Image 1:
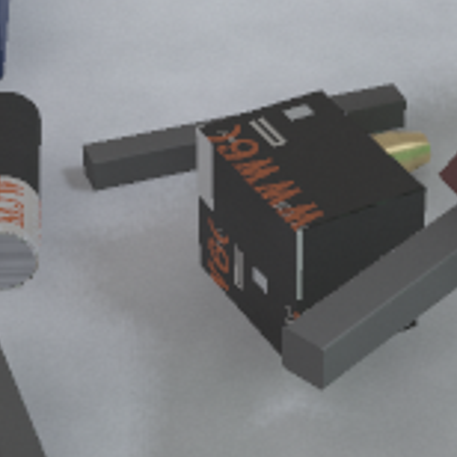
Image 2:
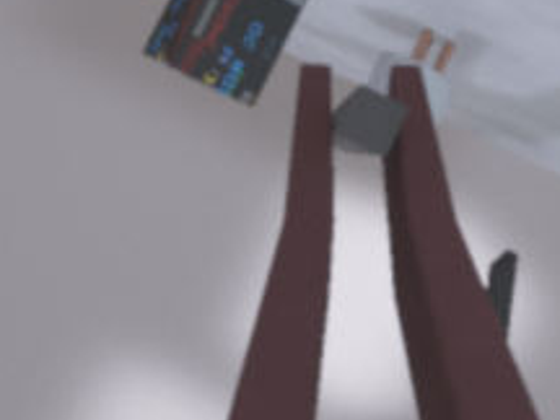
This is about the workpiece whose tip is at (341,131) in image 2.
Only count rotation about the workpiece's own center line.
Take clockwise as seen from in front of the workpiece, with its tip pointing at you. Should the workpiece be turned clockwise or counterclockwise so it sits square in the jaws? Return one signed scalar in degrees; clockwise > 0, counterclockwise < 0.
25.6

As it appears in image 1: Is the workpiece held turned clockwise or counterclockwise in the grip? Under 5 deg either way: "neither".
counterclockwise
